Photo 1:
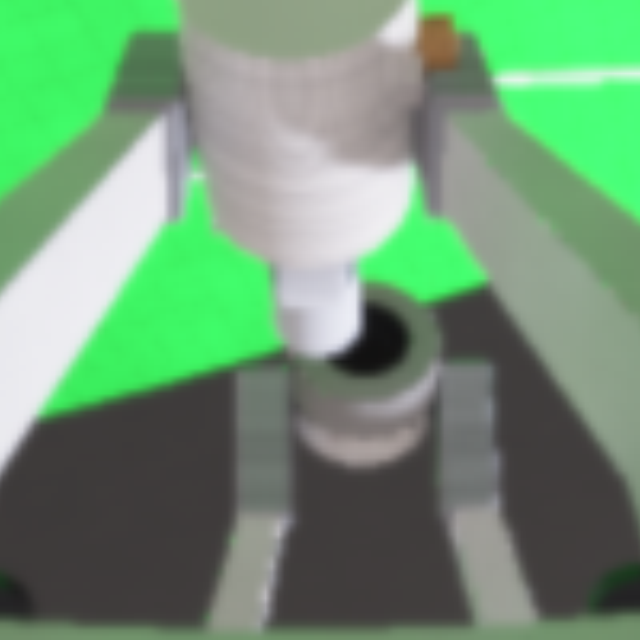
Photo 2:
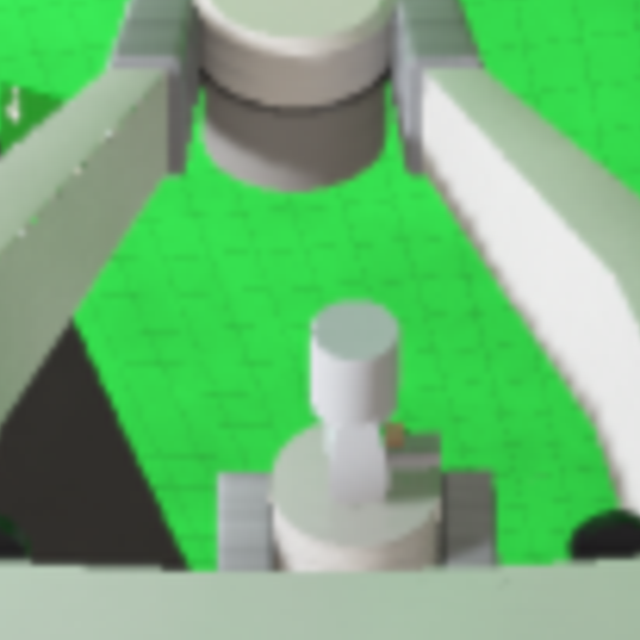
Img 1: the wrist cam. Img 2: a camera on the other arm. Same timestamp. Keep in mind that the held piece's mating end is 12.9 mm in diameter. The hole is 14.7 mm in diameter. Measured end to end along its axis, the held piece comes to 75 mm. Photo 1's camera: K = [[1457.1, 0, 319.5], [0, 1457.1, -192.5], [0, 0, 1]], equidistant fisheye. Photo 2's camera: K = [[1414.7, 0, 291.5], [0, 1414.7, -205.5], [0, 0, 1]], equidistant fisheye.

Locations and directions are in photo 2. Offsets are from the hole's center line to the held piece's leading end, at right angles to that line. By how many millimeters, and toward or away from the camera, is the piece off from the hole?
12.2 mm toward the camera.

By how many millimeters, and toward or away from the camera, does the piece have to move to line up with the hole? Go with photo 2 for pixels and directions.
12.2 mm away from the camera.

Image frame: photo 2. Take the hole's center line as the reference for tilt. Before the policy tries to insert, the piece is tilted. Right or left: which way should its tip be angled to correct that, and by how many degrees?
Right, 2 degrees

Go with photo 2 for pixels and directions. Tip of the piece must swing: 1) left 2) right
2

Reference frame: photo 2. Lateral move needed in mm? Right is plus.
-9.0 mm

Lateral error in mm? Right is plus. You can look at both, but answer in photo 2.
9.0 mm
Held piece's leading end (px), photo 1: [316, 319]
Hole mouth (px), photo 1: [365, 338]
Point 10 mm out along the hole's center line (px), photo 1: [367, 307]
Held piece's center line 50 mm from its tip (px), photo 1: [302, 109]
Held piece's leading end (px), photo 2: [354, 329]
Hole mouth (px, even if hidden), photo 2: [294, 133]
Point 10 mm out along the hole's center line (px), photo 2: [294, 188]
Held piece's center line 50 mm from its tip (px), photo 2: [356, 533]
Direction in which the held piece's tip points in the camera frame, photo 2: [-0.03, -0.91, -0.41]
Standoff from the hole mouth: 26.3 mm
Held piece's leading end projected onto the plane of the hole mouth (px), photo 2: [360, 193]
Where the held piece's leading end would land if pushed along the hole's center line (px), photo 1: [315, 403]
